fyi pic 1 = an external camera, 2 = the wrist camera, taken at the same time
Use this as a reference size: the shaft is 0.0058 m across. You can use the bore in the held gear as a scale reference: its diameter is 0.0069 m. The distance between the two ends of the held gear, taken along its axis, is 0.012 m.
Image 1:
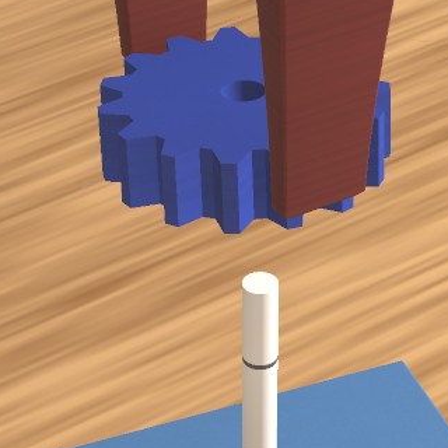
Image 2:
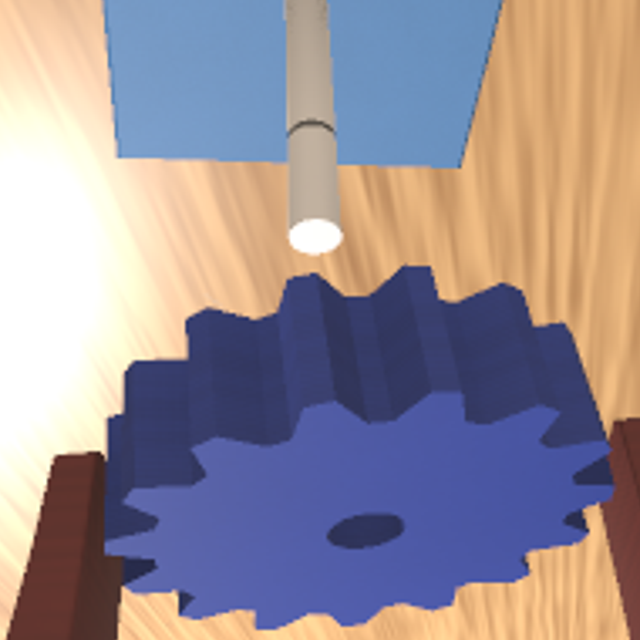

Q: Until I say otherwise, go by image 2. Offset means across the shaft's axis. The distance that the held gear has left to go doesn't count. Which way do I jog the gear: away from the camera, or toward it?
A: away
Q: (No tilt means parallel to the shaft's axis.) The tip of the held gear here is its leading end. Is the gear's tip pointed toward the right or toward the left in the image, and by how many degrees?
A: Toward the left, 5°
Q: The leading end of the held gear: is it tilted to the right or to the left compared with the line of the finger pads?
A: left
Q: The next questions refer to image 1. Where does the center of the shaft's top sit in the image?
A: [260, 282]
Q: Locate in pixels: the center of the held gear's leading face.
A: [246, 157]
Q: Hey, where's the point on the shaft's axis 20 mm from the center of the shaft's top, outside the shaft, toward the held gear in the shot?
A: [260, 180]
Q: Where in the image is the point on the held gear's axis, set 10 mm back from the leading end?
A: [243, 100]
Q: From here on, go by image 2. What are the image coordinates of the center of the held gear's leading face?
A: [347, 413]
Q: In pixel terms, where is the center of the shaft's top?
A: [315, 237]
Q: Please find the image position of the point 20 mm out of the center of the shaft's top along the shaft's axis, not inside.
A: [321, 393]
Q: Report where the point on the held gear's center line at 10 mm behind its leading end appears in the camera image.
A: [363, 513]
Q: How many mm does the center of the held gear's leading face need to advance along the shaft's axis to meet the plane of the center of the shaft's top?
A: 23 mm
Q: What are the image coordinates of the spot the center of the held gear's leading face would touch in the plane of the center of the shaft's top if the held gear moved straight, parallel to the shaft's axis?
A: [337, 228]
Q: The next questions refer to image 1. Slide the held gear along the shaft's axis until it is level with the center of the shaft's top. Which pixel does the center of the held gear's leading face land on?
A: [245, 277]
